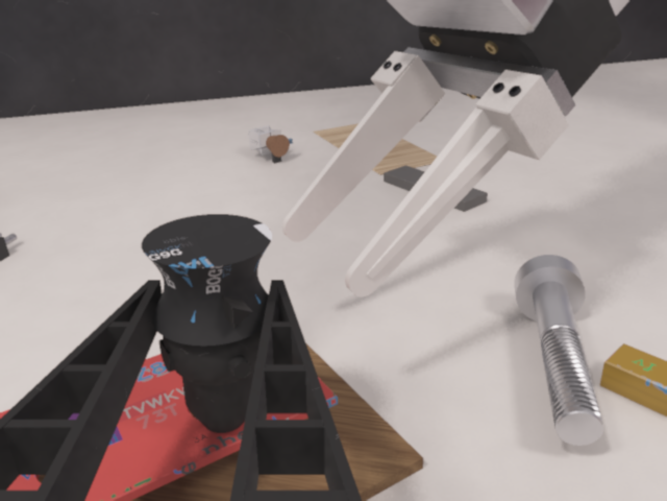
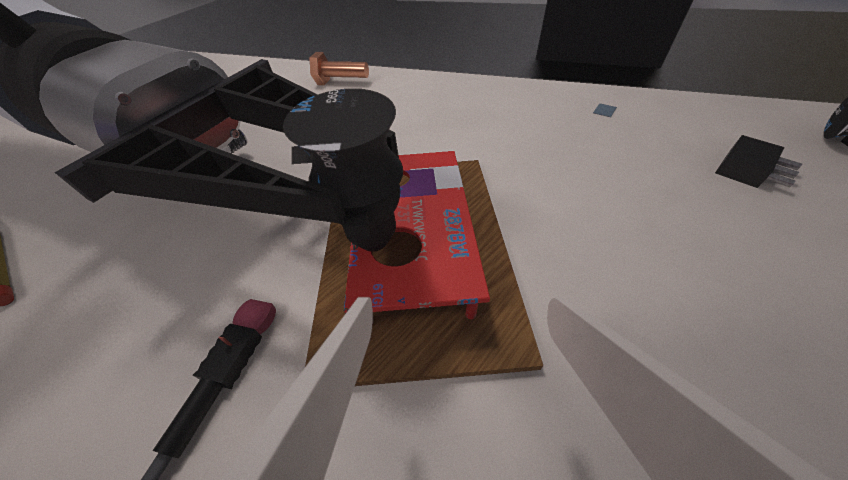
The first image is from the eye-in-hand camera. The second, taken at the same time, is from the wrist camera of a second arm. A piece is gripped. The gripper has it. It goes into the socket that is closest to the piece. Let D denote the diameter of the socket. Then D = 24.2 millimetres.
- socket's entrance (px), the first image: (223, 397)
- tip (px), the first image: (224, 418)
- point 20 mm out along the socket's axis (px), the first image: (215, 350)
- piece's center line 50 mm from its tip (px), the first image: (212, 284)
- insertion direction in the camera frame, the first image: [0.05, 0.89, 0.46]
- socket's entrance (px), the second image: (396, 245)
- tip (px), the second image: (374, 240)
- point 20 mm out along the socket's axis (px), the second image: (391, 215)
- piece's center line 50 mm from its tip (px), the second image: (350, 154)
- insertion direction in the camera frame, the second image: [0.04, 0.66, 0.75]
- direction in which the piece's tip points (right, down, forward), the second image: [0.05, 0.62, 0.79]
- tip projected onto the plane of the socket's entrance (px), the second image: (374, 241)
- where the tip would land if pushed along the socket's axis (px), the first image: (224, 420)
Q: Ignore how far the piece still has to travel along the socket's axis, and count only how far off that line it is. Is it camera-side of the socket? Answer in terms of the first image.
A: Yes.
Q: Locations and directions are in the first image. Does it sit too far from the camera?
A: No.
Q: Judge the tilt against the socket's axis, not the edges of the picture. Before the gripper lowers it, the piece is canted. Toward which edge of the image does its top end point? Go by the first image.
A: Right
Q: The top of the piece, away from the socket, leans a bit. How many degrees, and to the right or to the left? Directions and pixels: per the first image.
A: 3.5° to the right
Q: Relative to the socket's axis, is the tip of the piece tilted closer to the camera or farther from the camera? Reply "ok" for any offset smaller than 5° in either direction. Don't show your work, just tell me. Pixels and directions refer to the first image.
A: ok
